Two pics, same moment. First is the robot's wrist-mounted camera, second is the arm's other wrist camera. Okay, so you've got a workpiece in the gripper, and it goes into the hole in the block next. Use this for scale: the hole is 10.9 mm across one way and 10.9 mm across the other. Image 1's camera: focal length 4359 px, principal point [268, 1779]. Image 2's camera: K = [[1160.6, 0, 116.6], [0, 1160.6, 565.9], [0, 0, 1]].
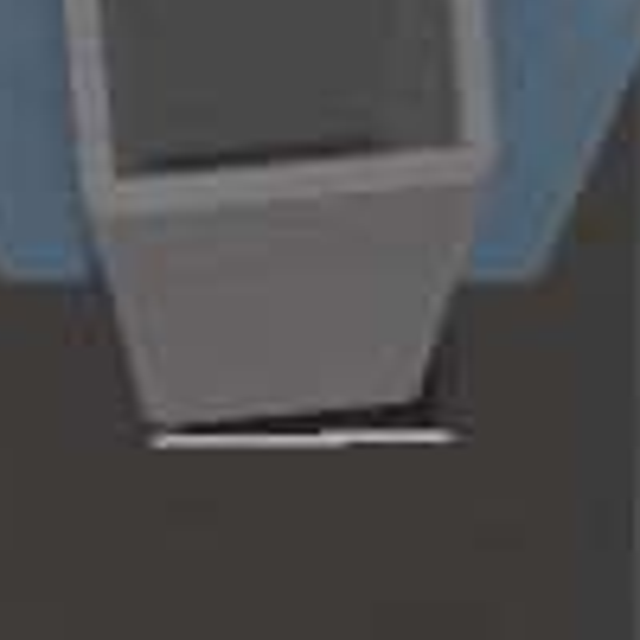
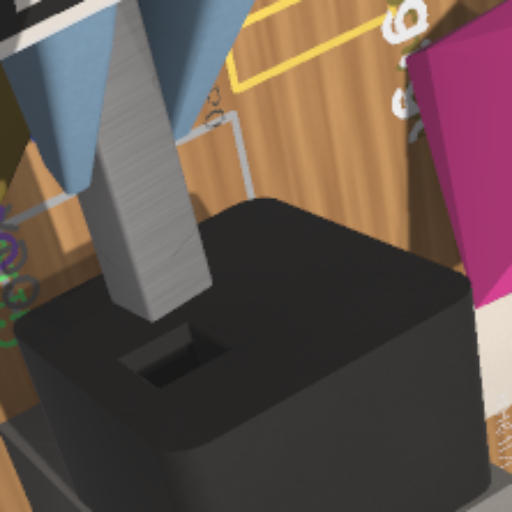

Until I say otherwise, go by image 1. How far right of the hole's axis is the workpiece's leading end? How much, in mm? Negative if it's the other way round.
-0.9
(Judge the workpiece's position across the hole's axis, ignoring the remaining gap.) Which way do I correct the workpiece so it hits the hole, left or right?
right
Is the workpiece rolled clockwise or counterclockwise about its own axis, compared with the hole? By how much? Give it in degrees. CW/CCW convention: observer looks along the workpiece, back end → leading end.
Counterclockwise, 5°
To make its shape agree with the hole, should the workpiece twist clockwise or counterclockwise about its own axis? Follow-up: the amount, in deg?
Clockwise, 5°
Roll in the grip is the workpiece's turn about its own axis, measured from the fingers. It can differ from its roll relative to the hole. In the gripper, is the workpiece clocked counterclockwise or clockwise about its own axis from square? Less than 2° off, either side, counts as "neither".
Counterclockwise
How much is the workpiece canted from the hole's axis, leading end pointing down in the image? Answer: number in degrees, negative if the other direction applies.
+2
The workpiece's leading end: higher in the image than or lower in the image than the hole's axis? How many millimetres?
Lower, 0.3 mm
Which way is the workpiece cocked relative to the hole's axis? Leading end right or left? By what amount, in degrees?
Left, 1°
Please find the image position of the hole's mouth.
[301, 282]
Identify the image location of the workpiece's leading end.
[271, 268]
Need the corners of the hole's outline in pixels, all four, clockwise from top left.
[155, 130], [446, 127], [445, 431], [158, 434]
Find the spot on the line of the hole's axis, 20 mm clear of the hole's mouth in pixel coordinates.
[290, 229]
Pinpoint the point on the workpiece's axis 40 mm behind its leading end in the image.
[272, 73]
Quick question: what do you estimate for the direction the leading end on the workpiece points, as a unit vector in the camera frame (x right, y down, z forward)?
[0.00, -0.21, 0.98]
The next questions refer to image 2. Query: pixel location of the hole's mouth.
[173, 354]
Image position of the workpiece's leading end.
[161, 291]
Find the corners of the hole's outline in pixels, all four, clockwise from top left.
[120, 359], [187, 323], [229, 348], [159, 387]
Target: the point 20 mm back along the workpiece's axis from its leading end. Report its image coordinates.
[117, 144]
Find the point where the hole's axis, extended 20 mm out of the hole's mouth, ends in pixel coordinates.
[133, 214]
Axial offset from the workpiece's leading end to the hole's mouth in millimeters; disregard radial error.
8.8 mm
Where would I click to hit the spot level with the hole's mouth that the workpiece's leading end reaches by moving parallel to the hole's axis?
[178, 350]
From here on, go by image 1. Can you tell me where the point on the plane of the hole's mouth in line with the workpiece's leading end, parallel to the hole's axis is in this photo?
[277, 289]
